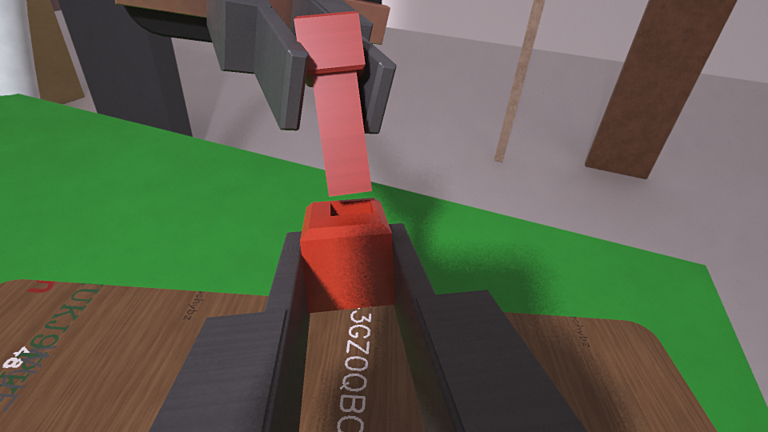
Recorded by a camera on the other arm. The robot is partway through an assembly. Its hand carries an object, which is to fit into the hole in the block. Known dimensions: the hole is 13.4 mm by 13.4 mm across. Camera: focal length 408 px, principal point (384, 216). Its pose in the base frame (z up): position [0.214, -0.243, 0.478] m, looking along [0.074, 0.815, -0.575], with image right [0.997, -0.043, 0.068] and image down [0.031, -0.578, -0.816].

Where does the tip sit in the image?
(350, 192)
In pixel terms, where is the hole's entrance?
(351, 207)
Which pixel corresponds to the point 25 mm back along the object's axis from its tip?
(339, 113)
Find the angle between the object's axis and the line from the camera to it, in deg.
88°
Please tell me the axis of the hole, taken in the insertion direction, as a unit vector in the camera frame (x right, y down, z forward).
[0.04, 0.94, 0.34]
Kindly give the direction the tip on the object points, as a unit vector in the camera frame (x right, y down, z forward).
[0.13, 0.99, 0.11]
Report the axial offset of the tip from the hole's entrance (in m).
0.0049 m
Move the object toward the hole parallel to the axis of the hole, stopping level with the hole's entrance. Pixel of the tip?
(351, 207)
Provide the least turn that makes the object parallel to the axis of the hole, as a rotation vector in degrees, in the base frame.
[14, 4, 0]
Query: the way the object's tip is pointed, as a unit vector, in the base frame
[0.16, -0.49, -0.86]
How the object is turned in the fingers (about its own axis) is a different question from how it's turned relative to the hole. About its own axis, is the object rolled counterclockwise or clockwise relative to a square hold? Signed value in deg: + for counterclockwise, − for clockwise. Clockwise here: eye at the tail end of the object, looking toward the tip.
-21
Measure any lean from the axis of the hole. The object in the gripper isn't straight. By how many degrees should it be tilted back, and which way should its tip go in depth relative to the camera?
14°, tip away from the camera
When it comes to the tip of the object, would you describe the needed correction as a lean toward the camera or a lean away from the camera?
Away
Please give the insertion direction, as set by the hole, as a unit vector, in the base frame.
[0.10, -0.27, -0.96]
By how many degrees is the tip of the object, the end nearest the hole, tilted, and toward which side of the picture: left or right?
4° to the right
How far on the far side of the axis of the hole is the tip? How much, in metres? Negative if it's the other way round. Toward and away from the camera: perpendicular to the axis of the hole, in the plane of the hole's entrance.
-0.0001
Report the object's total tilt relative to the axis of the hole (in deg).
14°
